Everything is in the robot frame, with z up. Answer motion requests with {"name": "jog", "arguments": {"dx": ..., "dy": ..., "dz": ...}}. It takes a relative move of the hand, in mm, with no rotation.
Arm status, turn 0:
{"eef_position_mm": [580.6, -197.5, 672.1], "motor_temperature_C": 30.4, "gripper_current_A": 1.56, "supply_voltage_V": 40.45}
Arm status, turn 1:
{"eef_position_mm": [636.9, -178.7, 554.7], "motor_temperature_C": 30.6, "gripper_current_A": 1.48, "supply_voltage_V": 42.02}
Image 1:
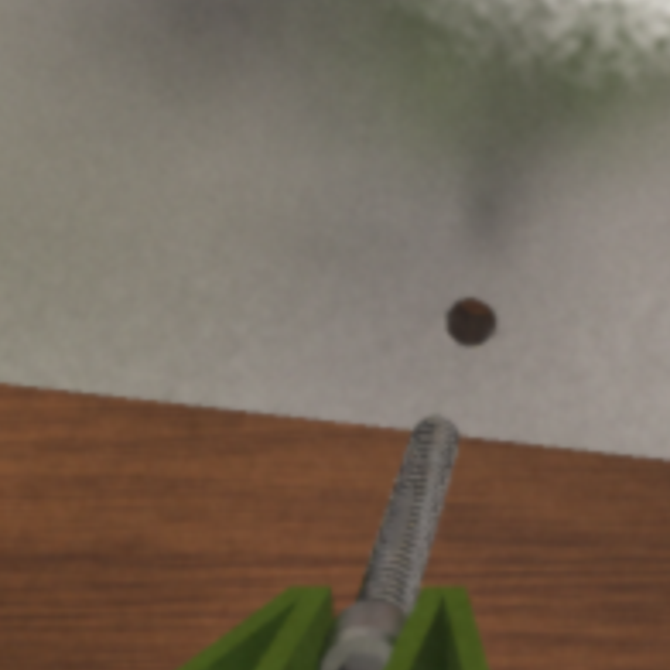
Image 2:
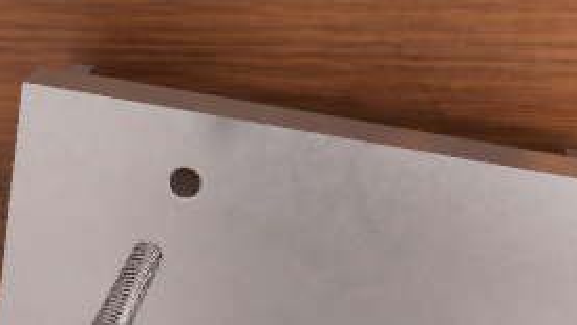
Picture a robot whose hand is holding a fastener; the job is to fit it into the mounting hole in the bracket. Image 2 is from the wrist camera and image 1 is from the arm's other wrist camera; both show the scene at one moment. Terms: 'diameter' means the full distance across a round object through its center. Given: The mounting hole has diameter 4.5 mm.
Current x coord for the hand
636.9
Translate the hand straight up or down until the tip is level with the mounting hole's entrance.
{"name": "jog", "arguments": {"dx": 0.0, "dy": 0.0, "dz": -19.6}}
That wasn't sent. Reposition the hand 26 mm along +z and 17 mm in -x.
{"name": "jog", "arguments": {"dx": -17.0, "dy": 0.0, "dz": 26.0}}
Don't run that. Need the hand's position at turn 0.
[580.6, -197.5, 672.1]
